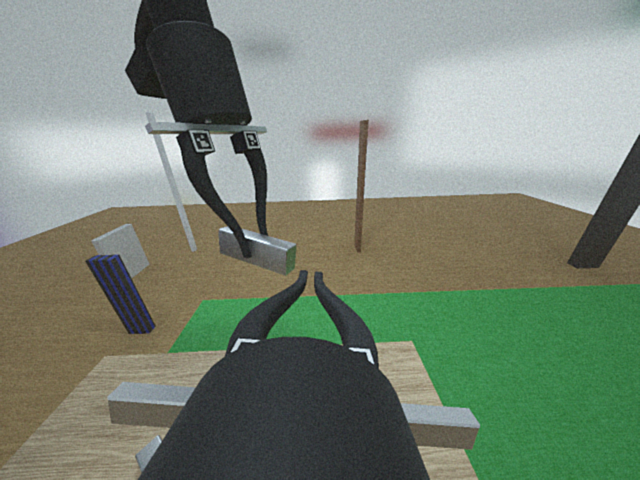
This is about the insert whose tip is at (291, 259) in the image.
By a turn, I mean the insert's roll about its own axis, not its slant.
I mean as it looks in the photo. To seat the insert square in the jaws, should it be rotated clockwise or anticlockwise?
anticlockwise
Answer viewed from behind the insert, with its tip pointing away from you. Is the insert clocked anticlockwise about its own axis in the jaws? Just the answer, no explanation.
yes
